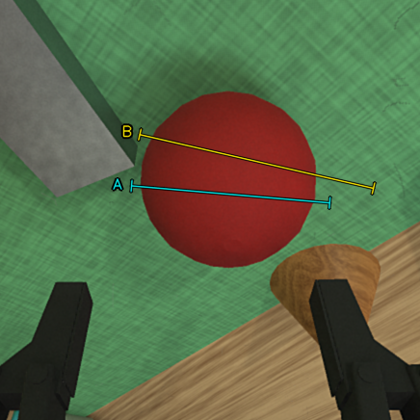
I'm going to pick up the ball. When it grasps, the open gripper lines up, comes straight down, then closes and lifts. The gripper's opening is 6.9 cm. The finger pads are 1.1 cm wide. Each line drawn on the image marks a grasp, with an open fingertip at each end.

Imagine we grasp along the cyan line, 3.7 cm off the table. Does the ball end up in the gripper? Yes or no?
Yes
